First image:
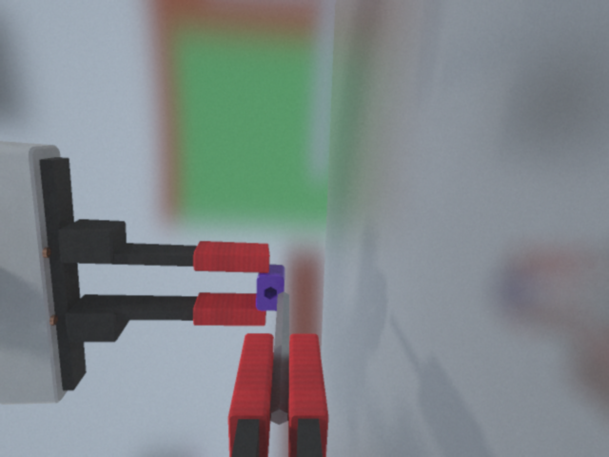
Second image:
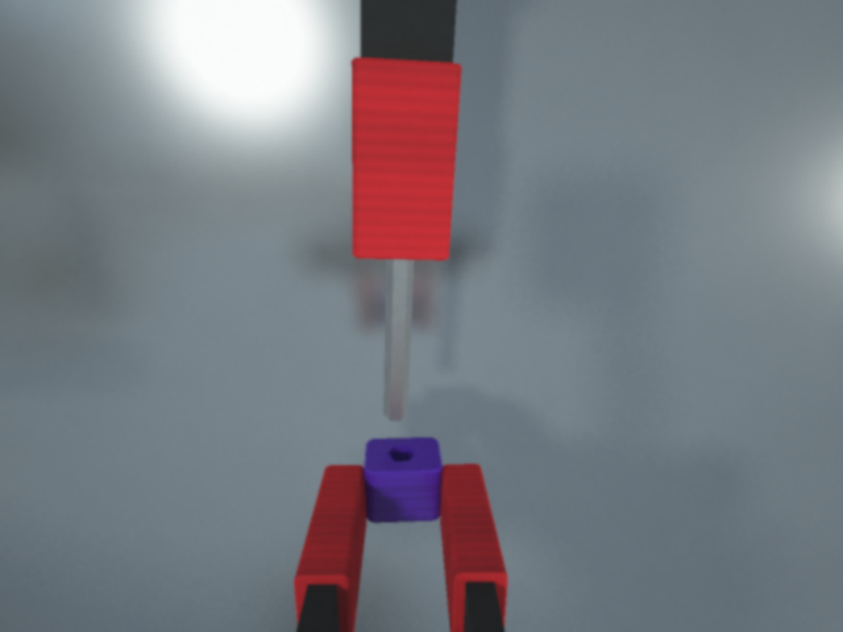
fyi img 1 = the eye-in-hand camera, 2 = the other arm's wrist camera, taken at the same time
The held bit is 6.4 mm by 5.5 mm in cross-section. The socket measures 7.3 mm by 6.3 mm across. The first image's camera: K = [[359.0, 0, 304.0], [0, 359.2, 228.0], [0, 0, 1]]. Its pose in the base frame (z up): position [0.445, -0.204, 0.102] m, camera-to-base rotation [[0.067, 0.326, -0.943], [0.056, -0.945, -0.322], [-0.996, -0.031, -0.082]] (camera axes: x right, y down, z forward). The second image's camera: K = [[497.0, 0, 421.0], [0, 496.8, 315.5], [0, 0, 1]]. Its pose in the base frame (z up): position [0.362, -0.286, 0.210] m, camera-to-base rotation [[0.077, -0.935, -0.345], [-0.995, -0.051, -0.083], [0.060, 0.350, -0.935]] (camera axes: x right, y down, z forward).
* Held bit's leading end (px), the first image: [283, 297]
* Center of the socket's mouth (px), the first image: [270, 293]
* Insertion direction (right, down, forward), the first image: [-0.03, -0.26, 0.96]
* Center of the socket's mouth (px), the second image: [401, 453]
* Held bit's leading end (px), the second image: [395, 415]
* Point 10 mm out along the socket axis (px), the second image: [401, 420]
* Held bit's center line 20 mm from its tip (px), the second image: [397, 346]
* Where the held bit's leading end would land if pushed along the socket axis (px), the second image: [395, 437]
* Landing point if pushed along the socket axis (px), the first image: [283, 290]
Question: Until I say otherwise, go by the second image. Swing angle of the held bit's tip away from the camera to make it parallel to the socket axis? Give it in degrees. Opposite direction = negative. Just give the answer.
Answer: 0.6
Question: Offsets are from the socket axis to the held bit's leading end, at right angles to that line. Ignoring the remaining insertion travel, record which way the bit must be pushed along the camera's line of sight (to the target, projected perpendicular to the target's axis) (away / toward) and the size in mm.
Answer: Toward, 7 mm
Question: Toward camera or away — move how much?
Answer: 7 mm toward the camera.
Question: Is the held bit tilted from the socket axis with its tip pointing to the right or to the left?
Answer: Left
